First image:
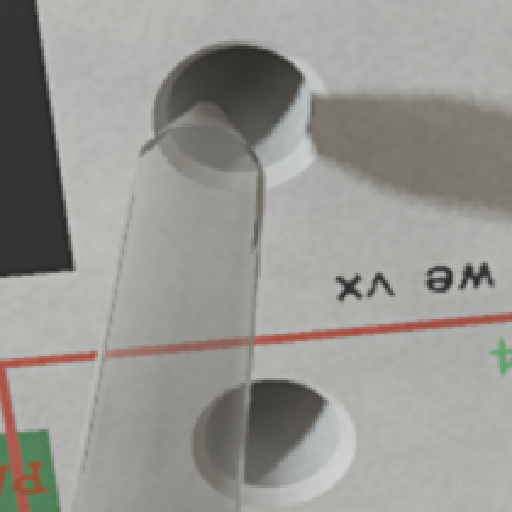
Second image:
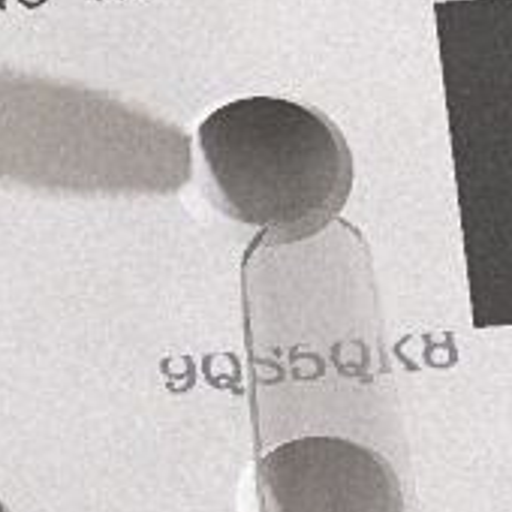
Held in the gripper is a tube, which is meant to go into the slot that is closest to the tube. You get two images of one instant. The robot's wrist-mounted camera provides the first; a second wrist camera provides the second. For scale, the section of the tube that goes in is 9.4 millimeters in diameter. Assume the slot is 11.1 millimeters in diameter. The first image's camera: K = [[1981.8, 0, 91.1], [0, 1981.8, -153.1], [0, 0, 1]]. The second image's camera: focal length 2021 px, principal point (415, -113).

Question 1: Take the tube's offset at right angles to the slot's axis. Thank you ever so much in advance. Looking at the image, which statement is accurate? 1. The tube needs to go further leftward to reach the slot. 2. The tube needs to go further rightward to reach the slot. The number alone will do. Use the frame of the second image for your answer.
1
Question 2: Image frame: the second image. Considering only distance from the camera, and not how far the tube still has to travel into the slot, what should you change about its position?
Move it closer to the camera
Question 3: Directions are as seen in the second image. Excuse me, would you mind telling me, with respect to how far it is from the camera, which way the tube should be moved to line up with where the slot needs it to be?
Nearer the camera
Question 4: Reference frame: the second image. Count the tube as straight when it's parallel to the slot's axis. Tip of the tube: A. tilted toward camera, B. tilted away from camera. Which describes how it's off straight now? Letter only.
B
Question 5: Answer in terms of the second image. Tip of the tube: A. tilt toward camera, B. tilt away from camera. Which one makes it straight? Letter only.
A
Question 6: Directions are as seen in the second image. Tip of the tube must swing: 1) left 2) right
2
